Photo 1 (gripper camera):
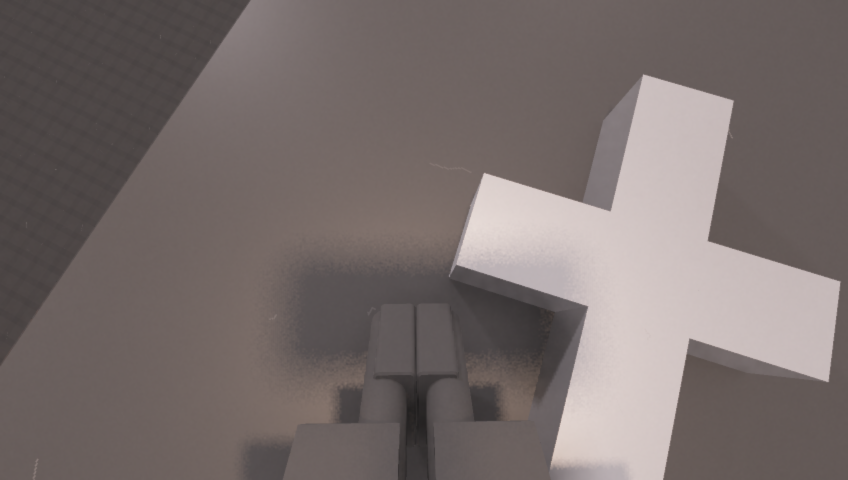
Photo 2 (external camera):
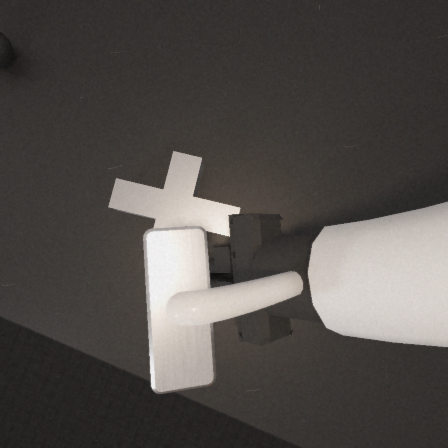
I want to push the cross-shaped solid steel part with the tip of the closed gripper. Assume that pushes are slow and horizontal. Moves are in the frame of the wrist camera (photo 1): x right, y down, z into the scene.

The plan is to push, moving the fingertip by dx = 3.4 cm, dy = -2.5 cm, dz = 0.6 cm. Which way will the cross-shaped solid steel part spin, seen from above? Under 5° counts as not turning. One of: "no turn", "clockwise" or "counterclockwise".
clockwise

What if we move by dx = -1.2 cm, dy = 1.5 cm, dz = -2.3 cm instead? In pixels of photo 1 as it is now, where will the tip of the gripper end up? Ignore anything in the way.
[365, 421]

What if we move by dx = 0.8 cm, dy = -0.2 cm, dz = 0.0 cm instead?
[443, 331]

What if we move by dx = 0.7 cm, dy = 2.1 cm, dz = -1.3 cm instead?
[442, 428]

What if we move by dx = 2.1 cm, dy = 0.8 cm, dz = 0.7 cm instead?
[483, 357]
